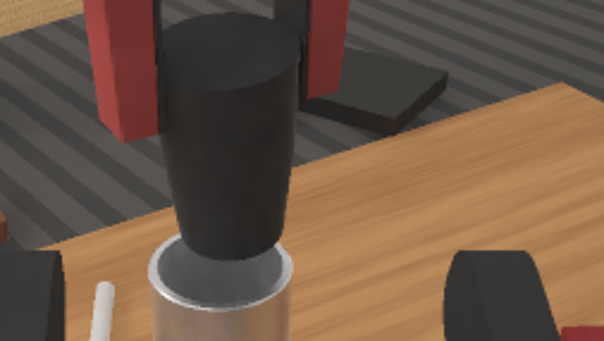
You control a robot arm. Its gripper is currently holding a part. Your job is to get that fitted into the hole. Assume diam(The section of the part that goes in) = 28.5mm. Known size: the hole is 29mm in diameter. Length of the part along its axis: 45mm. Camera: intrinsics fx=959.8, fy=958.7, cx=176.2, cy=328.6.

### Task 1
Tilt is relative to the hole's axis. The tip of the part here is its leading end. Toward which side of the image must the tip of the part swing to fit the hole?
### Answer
Left

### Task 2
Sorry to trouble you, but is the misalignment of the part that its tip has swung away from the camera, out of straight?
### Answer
Yes

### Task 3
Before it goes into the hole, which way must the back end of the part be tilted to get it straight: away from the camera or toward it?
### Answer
The back end must be tilted 5° away from the camera.

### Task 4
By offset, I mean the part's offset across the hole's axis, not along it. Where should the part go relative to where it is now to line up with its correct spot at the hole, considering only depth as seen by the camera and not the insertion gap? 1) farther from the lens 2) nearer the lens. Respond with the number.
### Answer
2

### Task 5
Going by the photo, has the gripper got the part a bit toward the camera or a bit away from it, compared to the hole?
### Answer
A bit away from the camera, 5 mm.

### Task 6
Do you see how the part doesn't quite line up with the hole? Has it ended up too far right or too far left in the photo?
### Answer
It's ended up too far right.
